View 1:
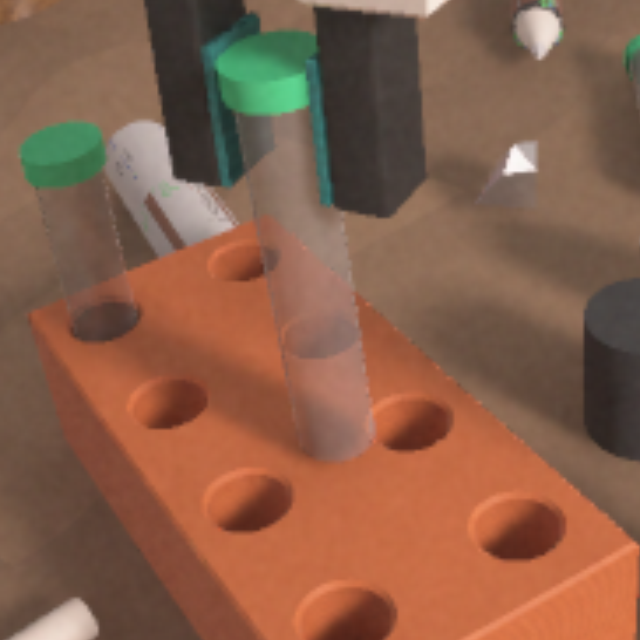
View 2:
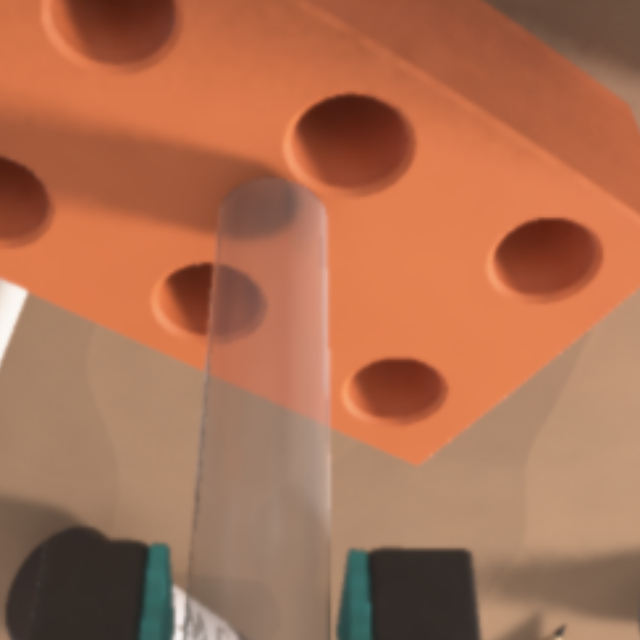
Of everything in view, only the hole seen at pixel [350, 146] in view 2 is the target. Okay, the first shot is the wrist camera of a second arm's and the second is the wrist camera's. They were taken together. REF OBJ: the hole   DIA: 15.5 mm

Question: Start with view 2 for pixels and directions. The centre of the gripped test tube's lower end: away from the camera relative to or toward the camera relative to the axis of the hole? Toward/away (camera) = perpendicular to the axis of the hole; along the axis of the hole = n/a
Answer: Away
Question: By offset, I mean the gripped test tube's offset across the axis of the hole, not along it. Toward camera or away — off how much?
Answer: 10.1 mm away from the camera.
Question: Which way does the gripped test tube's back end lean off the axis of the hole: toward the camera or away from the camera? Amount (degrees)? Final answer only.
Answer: 1° away
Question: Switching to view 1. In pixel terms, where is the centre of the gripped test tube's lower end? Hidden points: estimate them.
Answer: [337, 438]
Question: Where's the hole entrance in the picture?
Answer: [409, 421]
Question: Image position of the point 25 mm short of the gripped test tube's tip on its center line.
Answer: [319, 335]
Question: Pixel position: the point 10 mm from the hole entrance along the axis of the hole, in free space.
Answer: [404, 381]
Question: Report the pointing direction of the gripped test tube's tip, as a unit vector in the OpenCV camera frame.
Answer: [0.04, 0.75, 0.66]
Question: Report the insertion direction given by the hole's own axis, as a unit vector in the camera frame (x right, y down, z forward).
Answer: [0.03, 0.77, 0.64]
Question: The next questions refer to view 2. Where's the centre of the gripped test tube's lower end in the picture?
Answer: [272, 214]
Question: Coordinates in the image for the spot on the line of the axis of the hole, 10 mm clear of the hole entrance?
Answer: [353, 194]
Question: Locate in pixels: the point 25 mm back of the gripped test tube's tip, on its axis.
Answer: [267, 353]
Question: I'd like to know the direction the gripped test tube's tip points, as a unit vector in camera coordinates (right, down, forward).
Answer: [0.04, -0.73, 0.68]
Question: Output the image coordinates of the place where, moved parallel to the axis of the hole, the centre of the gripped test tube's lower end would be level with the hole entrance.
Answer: [272, 207]
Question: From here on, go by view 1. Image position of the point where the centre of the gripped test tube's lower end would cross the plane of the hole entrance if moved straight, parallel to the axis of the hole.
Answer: [338, 444]
